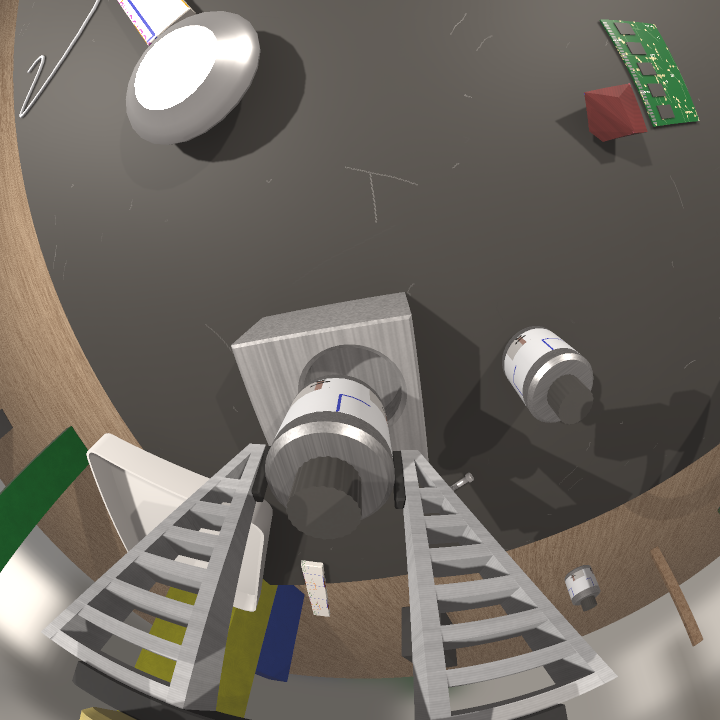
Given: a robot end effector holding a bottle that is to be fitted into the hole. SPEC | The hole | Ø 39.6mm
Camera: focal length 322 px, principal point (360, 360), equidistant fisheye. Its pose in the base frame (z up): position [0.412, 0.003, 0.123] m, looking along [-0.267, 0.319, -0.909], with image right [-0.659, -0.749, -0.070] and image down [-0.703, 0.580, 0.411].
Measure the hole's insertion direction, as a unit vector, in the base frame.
[0.00, 0.00, -1.00]
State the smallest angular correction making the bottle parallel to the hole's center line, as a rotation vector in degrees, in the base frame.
[-8, -4, 0]
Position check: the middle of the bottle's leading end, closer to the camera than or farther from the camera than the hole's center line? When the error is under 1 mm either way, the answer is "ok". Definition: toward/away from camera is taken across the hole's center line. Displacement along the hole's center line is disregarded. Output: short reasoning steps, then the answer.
Leading end at (338, 417), hole at (351, 395)
Gap along the axis ≈ 12.0 mm
Pushed straight in, it lands at (342, 400)
Its miss has a component of 6.6 px farther from the camera
Scale that way ≈ 2.14 px/mm
Offset = 6.6 / 2.14 = 3.1 mm
Final answer: Farther
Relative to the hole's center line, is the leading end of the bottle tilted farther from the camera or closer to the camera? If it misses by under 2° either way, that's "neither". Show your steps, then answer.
Leading end at (338, 417)
50 mm back along its center line: (324, 510)
If it were straight, that would be at (313, 529)
The difference has a component of 18.0 px closer to the camera
At about 2.35 px/mm, that's 18.0 / 2.35 = 7.7 mm
Its rear end leans asin(7.7 / 50) = 9° that way, so its leading end points farther from the camera
Final answer: Farther
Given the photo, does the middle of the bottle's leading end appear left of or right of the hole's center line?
Left
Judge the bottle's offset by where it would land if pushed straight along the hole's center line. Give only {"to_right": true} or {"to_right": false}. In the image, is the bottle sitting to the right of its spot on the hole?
{"to_right": false}
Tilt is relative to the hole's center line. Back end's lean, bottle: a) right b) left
a
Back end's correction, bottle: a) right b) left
b
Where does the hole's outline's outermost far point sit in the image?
(343, 434)
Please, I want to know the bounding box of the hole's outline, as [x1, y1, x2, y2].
[303, 349, 401, 435]
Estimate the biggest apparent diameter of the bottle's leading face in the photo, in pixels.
83 px
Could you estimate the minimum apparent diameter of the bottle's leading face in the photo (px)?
74 px
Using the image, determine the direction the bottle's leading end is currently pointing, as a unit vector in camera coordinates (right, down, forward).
[0.01, -0.28, 0.96]
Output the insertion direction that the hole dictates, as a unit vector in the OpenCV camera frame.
[0.07, -0.41, 0.91]
